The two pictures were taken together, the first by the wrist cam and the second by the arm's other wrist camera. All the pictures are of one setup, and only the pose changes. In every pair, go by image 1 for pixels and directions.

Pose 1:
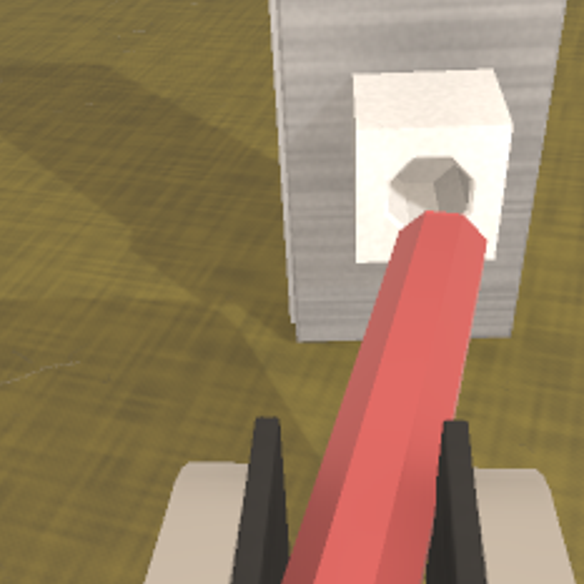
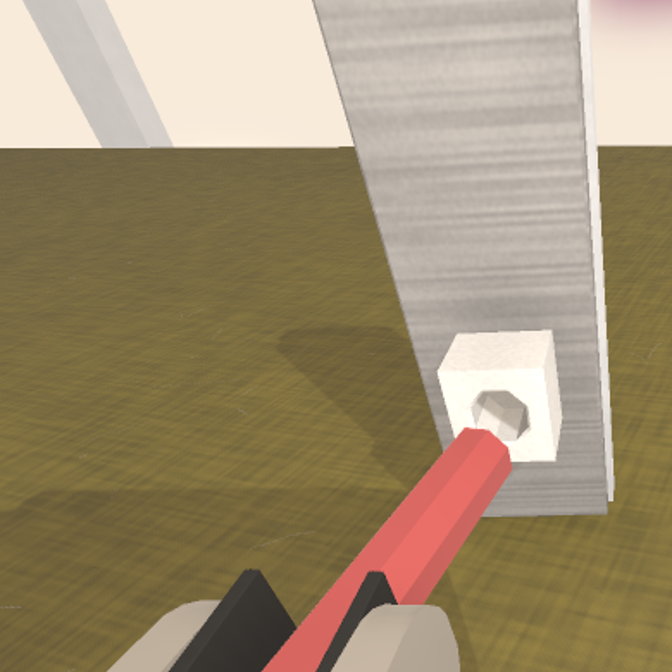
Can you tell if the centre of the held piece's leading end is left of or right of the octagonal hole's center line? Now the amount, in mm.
right, 0.3 mm
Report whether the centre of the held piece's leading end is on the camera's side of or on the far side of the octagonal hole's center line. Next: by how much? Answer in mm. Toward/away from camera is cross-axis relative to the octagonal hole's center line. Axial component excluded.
camera's side, 1.4 mm
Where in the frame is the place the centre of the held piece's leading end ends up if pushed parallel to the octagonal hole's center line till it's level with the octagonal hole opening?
(430,185)

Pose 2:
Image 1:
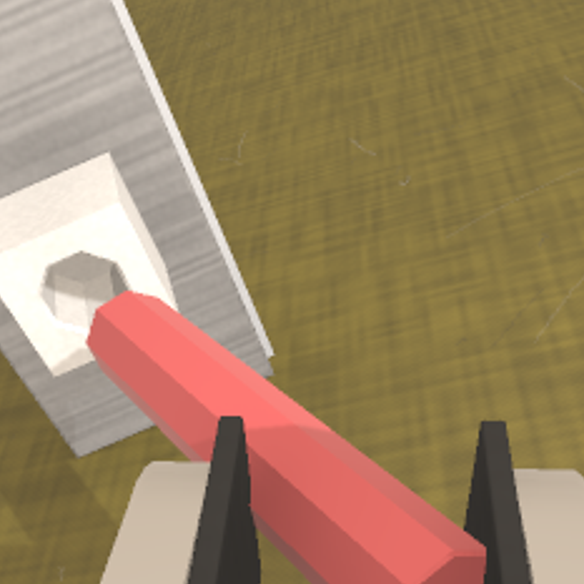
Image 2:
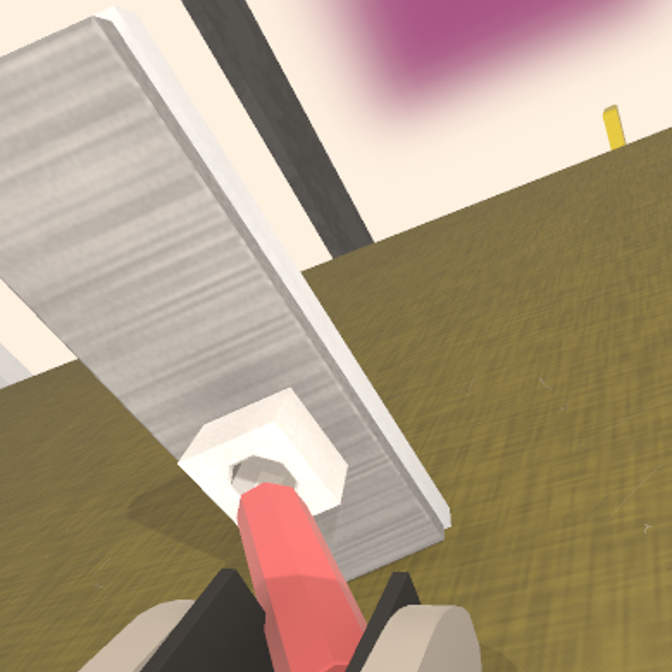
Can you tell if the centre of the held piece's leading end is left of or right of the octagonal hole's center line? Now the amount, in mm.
right, 3.6 mm
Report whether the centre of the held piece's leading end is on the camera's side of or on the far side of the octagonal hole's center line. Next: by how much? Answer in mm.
camera's side, 1.3 mm
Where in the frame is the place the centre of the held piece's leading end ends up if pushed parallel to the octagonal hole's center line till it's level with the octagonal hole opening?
(118,279)

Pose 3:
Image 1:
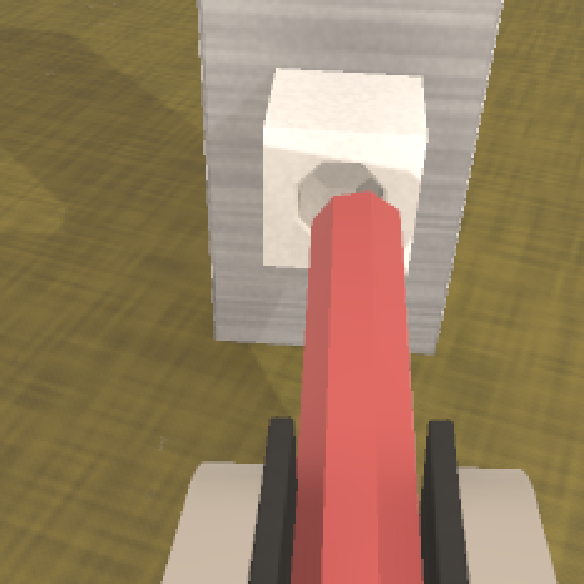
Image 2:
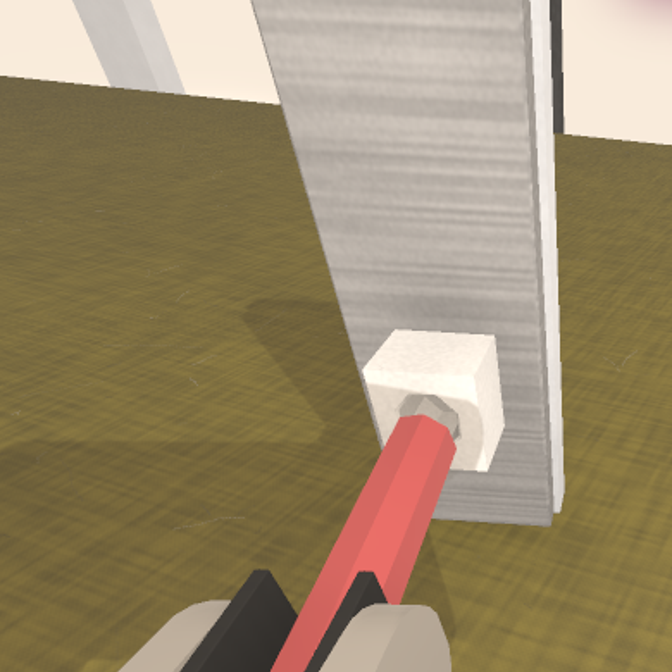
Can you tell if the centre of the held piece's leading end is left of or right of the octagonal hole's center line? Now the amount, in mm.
right, 1.8 mm
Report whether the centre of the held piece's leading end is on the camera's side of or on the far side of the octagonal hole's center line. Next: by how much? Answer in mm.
camera's side, 1.5 mm
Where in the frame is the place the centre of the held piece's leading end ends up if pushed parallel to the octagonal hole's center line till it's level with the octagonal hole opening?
(358,192)

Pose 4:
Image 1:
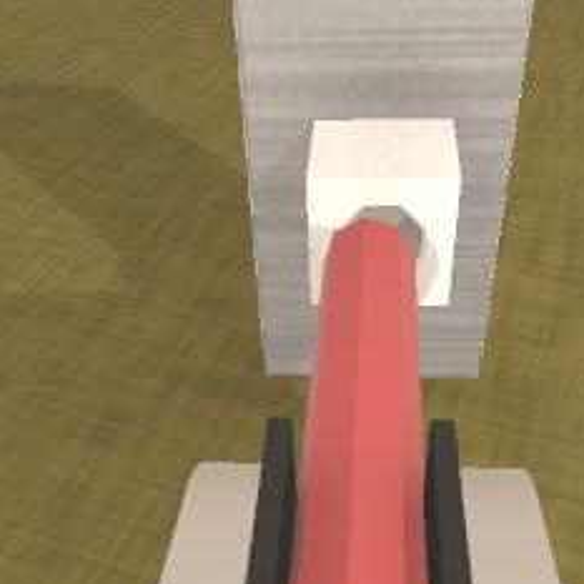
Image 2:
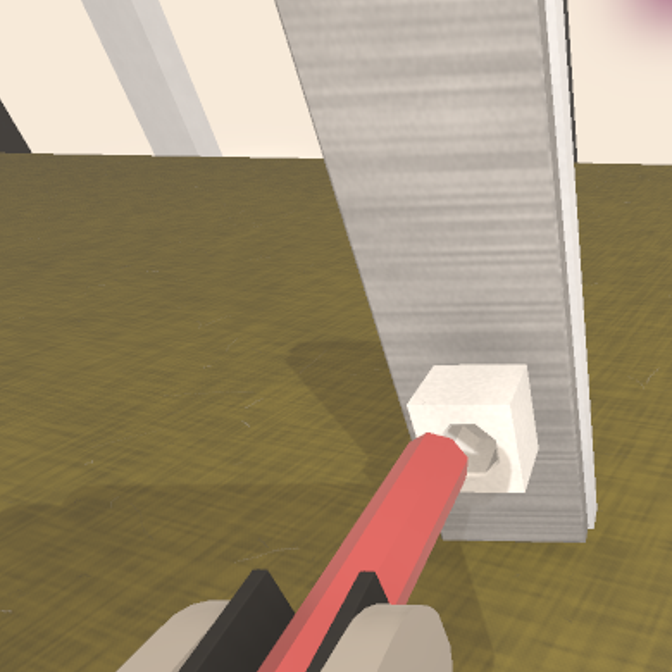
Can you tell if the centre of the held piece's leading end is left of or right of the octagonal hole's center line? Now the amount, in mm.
left, 1.1 mm
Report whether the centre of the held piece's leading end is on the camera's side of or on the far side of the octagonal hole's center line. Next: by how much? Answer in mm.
camera's side, 3.9 mm
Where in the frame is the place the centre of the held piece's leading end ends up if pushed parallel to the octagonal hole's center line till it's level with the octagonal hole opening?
(370,211)
